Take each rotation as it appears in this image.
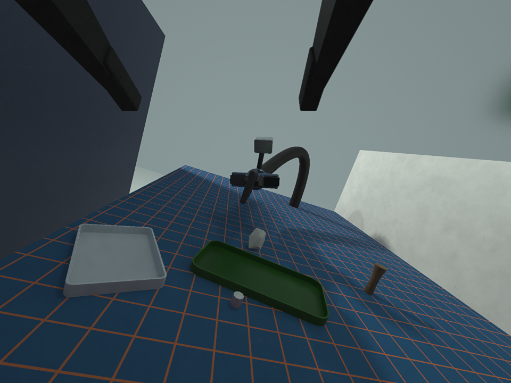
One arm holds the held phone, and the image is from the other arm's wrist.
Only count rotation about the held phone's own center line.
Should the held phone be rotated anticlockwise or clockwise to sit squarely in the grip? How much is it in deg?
16° anticlockwise
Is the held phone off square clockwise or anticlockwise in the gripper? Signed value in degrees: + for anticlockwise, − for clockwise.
-16
